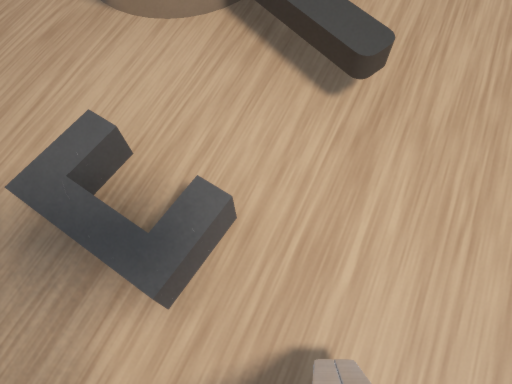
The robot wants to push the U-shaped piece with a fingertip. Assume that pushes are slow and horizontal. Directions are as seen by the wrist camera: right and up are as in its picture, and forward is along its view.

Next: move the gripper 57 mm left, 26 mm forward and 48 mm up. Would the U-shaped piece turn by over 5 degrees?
Yes

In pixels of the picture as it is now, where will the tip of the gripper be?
(182, 221)
